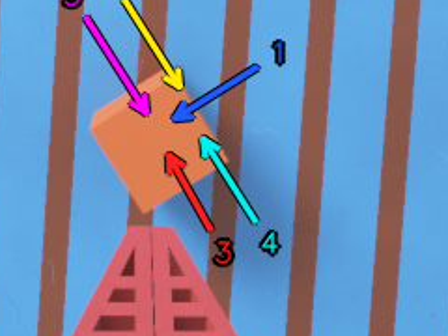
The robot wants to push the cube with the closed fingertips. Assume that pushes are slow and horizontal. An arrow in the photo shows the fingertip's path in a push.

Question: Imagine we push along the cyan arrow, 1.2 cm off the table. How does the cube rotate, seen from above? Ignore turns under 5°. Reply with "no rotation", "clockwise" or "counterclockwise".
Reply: counterclockwise
